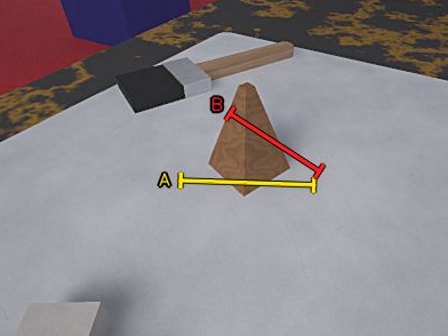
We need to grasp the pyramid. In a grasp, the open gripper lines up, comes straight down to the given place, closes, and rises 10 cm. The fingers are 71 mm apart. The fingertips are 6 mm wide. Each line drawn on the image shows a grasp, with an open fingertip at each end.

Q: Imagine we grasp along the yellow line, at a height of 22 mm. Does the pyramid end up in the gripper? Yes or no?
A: No
